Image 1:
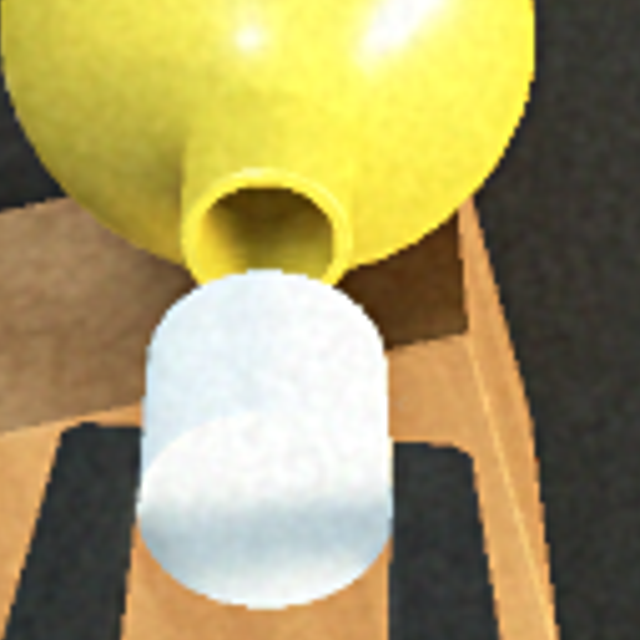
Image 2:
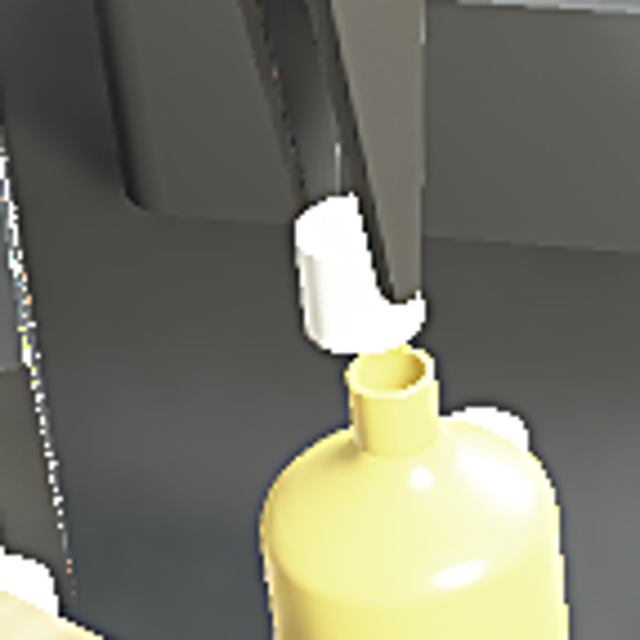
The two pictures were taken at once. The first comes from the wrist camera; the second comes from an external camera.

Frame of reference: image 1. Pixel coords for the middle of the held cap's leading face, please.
(266, 367)
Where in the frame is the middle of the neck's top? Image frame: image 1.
(265, 243)
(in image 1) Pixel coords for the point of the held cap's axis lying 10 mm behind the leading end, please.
(266, 449)
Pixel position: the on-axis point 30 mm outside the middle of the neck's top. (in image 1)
(261, 491)
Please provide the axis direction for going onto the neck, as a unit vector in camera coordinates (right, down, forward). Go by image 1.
[-0.04, -0.66, 0.75]
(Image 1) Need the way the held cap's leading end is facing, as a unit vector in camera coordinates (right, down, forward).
[-0.05, -0.64, 0.76]
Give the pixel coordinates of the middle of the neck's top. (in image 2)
(389, 370)
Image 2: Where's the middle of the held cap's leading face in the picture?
(364, 320)
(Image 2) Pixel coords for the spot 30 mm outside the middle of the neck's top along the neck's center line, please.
(370, 213)
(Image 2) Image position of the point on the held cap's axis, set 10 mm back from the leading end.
(358, 267)
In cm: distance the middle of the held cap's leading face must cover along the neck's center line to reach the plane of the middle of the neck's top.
1.15 cm
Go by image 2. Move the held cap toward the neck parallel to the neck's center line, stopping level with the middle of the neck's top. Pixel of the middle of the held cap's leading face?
(371, 380)
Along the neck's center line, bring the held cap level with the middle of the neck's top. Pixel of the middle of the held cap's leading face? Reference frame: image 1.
(267, 279)
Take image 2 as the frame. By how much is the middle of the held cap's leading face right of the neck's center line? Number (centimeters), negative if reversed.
-0.31
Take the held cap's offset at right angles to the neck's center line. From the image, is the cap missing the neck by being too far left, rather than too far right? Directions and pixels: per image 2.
Yes
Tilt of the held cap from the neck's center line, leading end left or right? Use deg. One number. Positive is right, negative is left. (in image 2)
-1
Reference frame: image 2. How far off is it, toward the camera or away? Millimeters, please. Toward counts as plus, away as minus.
+1.9 mm
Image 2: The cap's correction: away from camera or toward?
Away from the camera.
